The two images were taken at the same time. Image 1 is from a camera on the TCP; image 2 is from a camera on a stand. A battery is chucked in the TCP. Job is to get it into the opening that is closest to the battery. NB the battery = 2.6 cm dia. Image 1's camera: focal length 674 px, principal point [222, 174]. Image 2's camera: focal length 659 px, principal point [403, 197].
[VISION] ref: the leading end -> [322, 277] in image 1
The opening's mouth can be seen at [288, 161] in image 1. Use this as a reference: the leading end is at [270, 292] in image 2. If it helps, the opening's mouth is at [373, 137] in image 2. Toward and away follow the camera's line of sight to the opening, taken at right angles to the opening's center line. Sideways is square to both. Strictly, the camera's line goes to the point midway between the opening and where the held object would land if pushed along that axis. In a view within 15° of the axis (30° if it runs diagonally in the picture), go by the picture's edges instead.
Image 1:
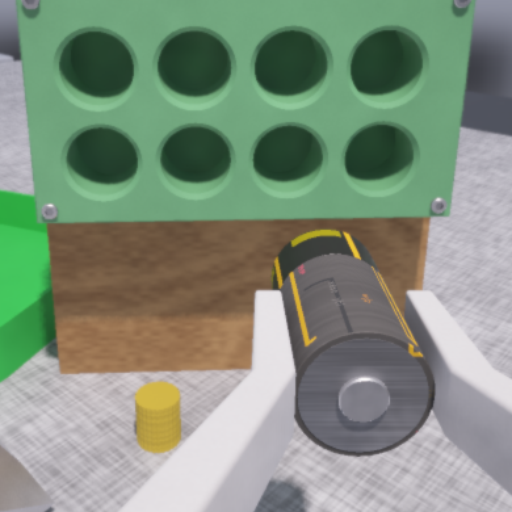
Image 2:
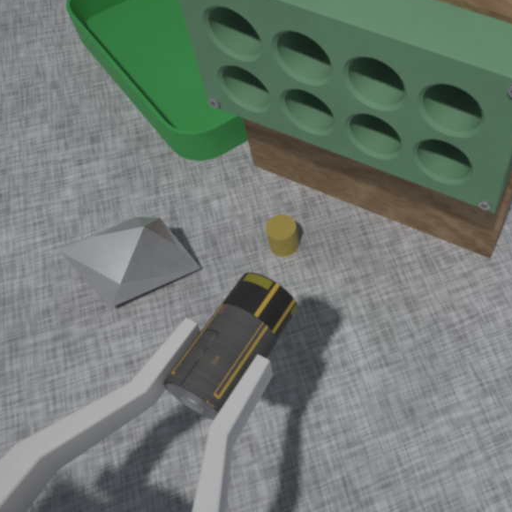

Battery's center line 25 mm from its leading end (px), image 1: [339, 327]
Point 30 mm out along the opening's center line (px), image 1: [300, 188]
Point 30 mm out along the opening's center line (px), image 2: [345, 184]
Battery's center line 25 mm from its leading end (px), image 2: [234, 344]
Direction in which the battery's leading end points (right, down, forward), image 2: [0.43, -0.70, 0.56]
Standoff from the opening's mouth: 9.0 cm
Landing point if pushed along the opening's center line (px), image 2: [366, 136]
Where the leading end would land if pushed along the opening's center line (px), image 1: [278, 164]
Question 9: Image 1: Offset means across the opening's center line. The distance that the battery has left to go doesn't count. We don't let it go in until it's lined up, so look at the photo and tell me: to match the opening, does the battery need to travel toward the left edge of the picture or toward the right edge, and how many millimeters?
Toward the right edge, 4 mm
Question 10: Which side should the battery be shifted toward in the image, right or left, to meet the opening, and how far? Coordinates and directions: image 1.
Right, 4 mm
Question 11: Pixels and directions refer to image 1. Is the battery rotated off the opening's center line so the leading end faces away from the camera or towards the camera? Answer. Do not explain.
Away
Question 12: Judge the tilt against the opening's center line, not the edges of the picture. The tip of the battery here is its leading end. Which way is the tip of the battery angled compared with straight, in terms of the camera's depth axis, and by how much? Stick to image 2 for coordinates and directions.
Away from the camera, 1.7°
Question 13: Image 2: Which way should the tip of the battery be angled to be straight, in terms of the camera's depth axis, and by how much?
Toward the camera, 1.7°
